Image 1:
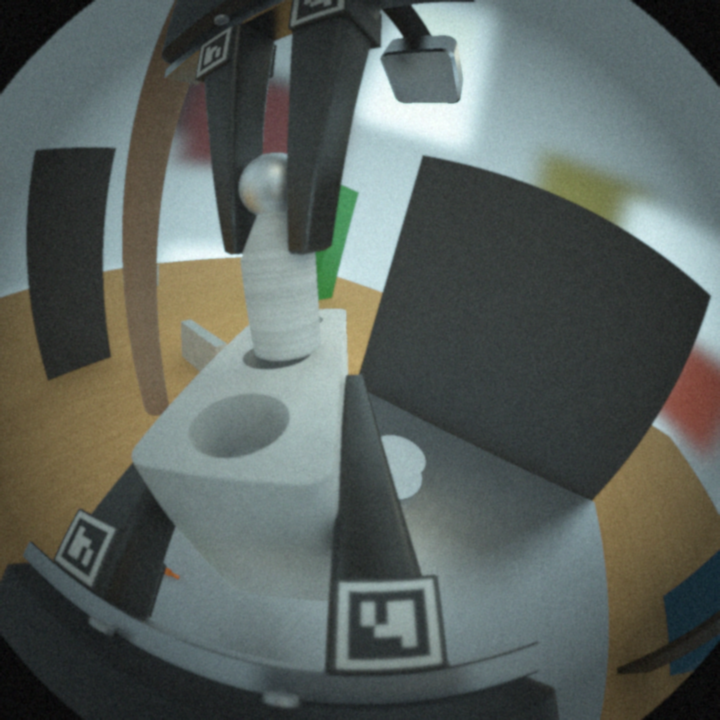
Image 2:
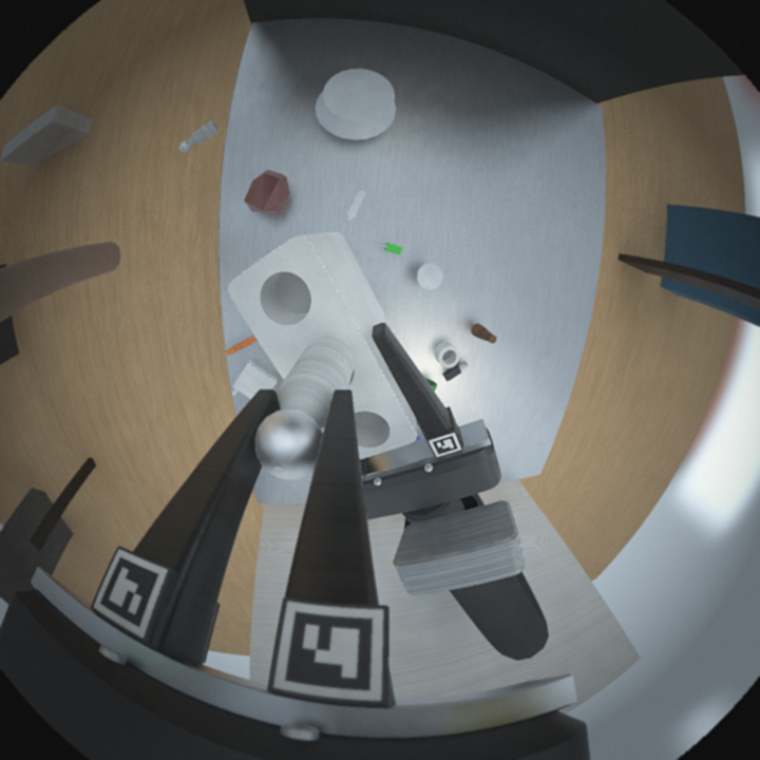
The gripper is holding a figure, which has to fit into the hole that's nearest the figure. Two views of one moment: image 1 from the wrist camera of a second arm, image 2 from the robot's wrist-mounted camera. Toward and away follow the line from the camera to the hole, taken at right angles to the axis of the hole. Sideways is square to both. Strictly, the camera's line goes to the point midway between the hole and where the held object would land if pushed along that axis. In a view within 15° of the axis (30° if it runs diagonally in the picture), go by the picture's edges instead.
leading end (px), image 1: [287, 346]
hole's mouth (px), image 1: [276, 353]
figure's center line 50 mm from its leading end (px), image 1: [273, 191]
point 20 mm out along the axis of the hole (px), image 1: [270, 292]
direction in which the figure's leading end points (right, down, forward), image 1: [0.02, 0.89, 0.46]
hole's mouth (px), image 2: [328, 370]
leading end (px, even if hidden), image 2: [328, 361]
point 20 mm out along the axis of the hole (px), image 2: [316, 394]
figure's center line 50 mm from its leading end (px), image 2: [291, 439]
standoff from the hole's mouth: 0.7 mm
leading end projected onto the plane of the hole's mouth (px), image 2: [329, 360]
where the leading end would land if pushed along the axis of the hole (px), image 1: [287, 348]
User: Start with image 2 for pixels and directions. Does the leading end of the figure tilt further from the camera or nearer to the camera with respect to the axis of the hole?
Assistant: nearer
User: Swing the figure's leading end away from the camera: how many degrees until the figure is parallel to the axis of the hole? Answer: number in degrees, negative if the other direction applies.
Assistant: 2
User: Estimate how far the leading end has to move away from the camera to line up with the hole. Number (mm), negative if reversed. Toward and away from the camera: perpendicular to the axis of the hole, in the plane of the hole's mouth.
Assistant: 4.6
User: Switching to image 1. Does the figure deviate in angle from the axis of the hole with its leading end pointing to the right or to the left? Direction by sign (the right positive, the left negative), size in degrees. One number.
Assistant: 1
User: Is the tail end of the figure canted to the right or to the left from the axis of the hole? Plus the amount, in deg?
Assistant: left, 1°
